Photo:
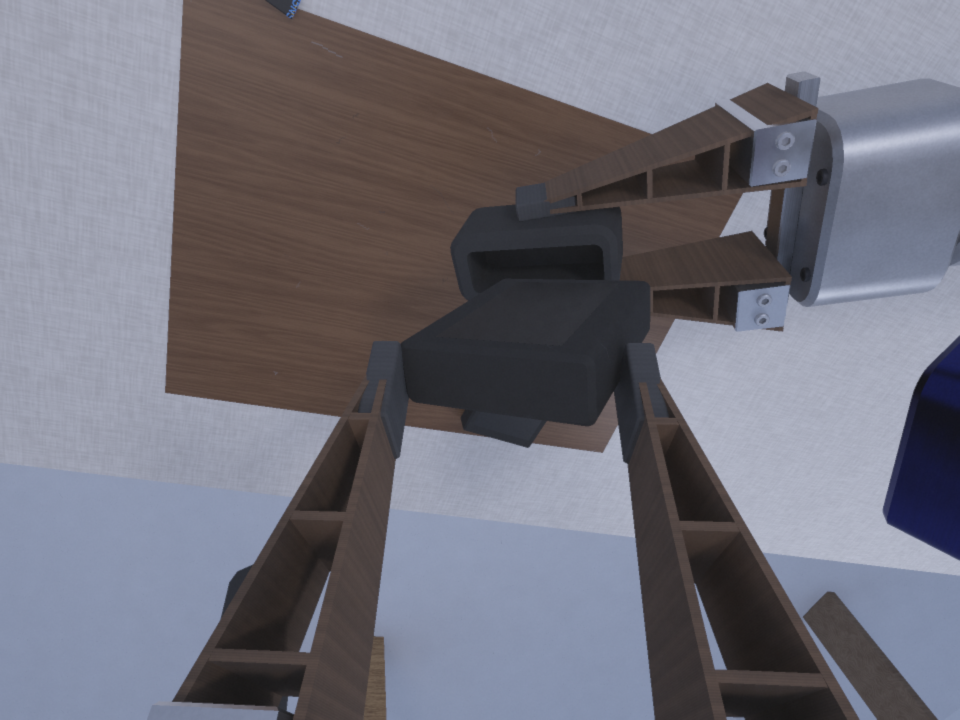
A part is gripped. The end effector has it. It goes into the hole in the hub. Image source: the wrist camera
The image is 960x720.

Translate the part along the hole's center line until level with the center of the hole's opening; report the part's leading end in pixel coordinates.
(581, 266)
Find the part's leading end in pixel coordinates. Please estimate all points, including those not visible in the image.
(572, 304)
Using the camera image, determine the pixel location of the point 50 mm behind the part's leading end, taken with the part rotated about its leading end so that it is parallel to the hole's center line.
(545, 414)
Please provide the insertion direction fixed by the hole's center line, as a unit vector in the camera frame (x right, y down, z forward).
[0.26, -0.60, 0.76]
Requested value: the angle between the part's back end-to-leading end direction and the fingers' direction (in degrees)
35 degrees
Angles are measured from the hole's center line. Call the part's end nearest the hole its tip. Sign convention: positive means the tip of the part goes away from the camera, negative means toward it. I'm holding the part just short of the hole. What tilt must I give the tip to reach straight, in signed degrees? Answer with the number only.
-10
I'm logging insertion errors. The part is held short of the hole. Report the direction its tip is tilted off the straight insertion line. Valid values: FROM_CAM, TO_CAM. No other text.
FROM_CAM
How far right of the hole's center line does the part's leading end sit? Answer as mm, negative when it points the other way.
15
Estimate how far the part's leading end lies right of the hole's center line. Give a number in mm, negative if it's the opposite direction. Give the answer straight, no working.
15
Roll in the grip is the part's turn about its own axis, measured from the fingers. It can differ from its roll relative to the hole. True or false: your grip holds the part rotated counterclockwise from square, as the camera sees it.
True
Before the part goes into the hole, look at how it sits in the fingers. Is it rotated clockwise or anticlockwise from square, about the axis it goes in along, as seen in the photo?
It's rotated anticlockwise from square.
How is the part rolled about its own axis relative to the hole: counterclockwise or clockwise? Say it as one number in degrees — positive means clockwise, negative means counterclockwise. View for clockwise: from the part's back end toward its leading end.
0
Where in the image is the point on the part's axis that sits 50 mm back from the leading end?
(506, 366)
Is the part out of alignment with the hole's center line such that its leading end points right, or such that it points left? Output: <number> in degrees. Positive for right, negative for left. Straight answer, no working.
14
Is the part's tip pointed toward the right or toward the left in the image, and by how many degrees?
Toward the right, 14°
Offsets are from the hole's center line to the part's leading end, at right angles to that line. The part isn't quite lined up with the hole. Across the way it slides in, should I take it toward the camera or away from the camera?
away
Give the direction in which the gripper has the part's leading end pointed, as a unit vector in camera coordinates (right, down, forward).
[0.45, -0.37, 0.81]
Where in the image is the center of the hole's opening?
(534, 270)
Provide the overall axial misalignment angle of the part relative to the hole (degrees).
17 degrees
